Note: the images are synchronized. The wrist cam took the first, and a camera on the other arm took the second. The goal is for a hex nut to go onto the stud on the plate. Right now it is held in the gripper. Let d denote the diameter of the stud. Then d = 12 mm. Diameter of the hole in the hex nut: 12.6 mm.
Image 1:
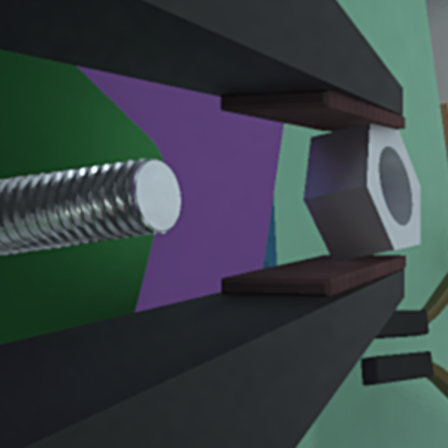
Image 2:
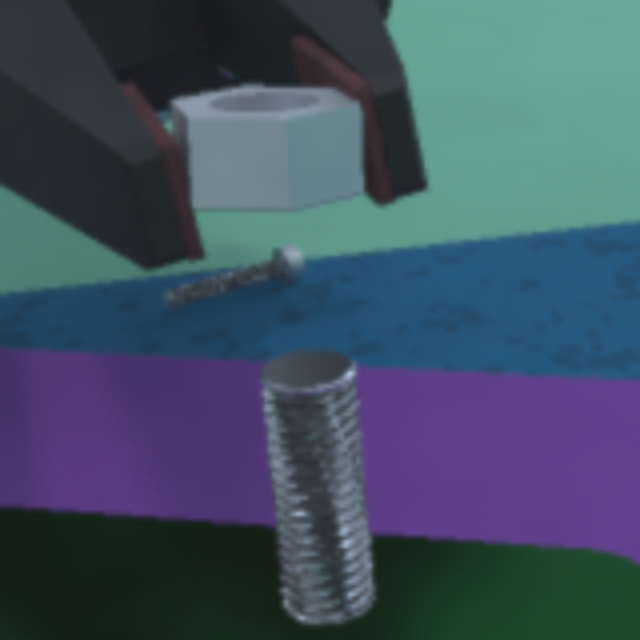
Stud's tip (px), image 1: (159, 195)
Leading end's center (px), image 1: (337, 199)
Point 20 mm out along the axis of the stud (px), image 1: (282, 177)
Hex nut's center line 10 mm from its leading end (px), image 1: (395, 186)
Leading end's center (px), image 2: (268, 191)
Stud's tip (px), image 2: (307, 368)
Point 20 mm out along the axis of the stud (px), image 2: (293, 215)
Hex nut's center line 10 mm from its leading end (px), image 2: (264, 103)
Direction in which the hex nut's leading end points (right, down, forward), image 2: [0.03, 0.95, 0.31]
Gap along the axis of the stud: 25.9 mm
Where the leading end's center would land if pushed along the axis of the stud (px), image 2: (288, 396)
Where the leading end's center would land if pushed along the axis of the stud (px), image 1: (186, 219)
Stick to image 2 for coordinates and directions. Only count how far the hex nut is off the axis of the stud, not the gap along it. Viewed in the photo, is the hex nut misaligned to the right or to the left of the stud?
Left
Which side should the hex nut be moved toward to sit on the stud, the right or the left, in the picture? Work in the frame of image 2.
right
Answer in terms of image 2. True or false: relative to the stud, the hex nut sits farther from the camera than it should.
False
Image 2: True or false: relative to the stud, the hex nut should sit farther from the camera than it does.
True
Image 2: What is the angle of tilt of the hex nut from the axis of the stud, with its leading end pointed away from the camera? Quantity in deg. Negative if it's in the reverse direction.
-7
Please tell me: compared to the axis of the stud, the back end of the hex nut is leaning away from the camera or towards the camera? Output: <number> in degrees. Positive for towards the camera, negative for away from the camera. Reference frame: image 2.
-7
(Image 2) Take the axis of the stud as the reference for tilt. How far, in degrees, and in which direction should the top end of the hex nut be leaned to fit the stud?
3° to the left
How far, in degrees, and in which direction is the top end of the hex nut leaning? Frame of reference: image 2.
3° to the right
